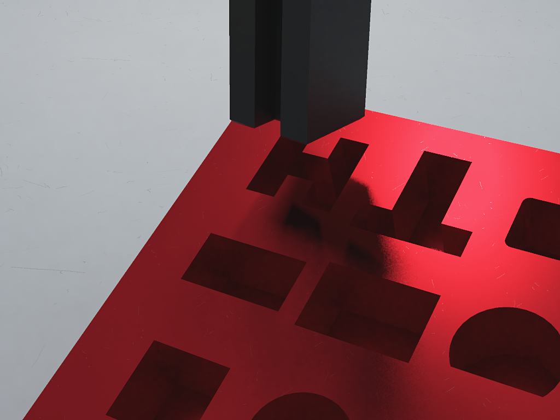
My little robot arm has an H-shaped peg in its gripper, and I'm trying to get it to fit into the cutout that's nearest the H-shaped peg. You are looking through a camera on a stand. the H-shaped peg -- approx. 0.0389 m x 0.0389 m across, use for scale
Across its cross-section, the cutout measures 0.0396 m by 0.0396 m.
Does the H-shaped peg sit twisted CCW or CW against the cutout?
It sits twisted 9.2° CW.
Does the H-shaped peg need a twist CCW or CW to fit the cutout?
It needs a 9.2° twist CCW.
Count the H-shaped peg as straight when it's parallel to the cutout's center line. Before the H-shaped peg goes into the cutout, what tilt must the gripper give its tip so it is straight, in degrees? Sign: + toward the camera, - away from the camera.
-22.1°
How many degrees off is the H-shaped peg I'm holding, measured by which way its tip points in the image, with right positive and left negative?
-13.9°
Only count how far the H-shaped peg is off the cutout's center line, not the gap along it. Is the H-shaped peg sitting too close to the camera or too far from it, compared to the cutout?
Too far
